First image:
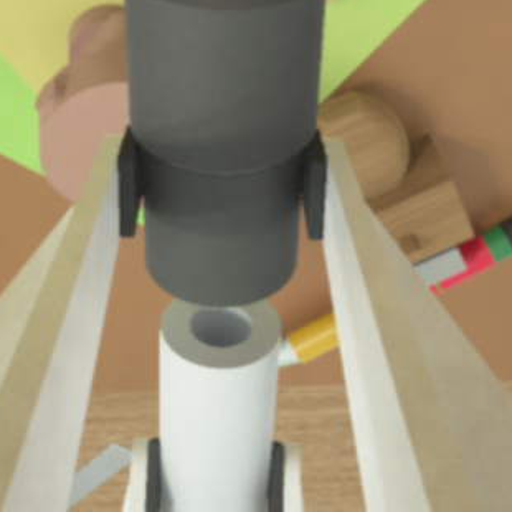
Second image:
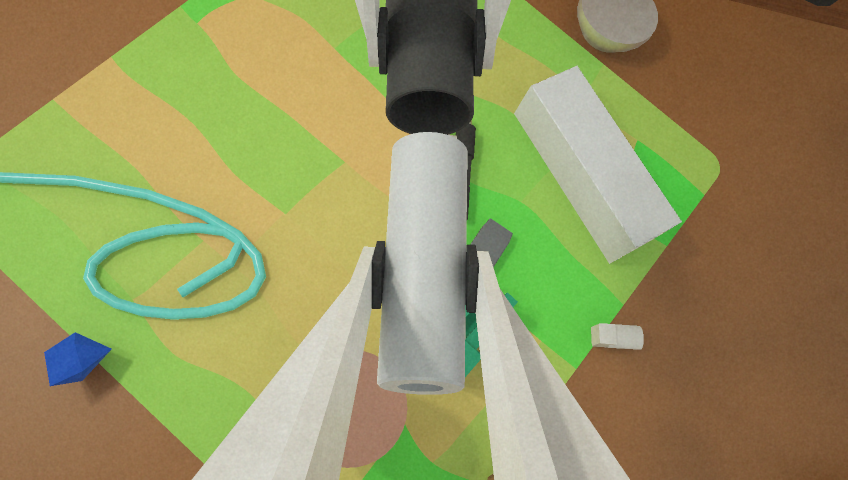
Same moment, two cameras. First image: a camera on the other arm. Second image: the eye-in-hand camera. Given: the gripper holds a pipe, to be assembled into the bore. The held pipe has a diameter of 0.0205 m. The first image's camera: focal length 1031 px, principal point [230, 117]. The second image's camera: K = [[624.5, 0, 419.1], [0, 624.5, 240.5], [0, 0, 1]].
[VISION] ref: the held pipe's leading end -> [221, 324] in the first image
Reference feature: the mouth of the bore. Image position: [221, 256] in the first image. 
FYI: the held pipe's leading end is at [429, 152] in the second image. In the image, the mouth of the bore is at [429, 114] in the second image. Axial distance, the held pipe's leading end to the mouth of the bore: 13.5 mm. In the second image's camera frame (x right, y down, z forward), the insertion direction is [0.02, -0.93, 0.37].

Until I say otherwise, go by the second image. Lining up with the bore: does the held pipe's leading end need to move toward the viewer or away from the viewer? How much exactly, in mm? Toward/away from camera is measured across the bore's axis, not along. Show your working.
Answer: The second image: leading end at [429, 152], bore at [429, 114]
The first image: leading end at [221, 324], bore at [221, 256]
Let g be the gap along the axis, d the offset away from the second image's camera, and s the offset to the right in the second image
s ≈ 0.2 mm
In the second image it looks 10.2 mm out along the axis: 0.84 g + 0.54 d = 10.2
In the first image it looks 11.5 mm out along the axis: 0.76 g - 0.65 d + 0.01 s = 11.5
Solving: g = 13.4 mm, d = -2.0 mm
So: away, 2.0 mm
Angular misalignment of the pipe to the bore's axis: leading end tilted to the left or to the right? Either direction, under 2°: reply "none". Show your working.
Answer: Leading end at [429, 152]
50 mm back along its center line: [422, 333]
If it were straight, that would be at [426, 334]
The difference has a component of 3.9 px to the left
At about 4.15 px/mm, that's 3.9 / 4.15 = 0.9 mm
Its tail end leans asin(0.9 / 50) = 1° that way, so its leading end points to the right
So: none
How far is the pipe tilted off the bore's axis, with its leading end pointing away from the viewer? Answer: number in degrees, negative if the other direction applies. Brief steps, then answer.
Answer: If it were straight, the pipe would be seen about 60° from end-on
It's seen about 59° from end-on
Its tail end leans 60 - 59 = 1° toward the viewer, so its leading end points away from the viewer
So: +1
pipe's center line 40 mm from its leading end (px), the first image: [214, 482]
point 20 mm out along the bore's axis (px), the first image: [219, 344]
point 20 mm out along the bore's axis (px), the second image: [428, 177]
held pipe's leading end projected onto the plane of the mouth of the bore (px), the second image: [430, 110]
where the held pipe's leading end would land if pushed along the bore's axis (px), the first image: [222, 264]
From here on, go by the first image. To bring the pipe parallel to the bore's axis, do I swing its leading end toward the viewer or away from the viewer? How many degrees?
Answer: toward, 1°
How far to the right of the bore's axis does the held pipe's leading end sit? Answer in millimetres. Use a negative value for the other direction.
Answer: +0.2
